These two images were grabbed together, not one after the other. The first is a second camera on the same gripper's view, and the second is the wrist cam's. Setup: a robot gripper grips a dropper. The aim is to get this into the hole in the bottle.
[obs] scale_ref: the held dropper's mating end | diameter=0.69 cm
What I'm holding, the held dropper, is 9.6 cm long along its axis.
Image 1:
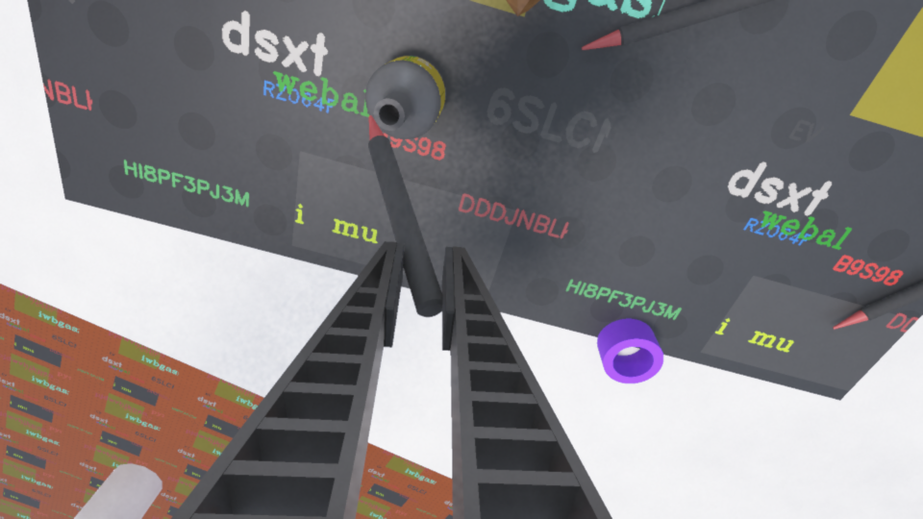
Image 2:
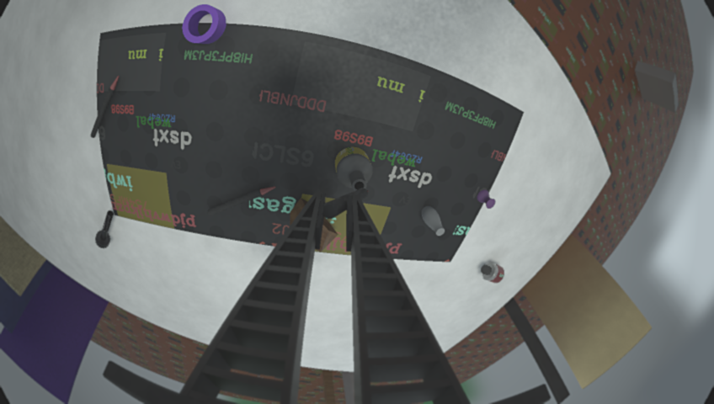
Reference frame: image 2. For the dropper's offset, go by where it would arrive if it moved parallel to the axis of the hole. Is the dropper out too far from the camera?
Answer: Yes
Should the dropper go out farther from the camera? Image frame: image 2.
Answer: No
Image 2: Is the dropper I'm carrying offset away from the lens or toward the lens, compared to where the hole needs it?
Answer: It's offset away from the lens.
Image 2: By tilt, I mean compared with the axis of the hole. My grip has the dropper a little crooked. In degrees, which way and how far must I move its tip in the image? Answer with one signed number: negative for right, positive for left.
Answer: 13°
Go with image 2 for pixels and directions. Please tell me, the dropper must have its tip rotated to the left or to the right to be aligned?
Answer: To the left.
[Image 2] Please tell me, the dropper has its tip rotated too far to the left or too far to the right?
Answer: Too far to the right.
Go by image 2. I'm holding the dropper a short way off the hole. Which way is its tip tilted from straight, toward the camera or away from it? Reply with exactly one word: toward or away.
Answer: away
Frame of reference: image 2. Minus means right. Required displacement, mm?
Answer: 5.2 mm
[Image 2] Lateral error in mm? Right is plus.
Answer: 5.2 mm
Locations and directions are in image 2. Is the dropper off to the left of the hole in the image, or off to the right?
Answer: It's off to the right.
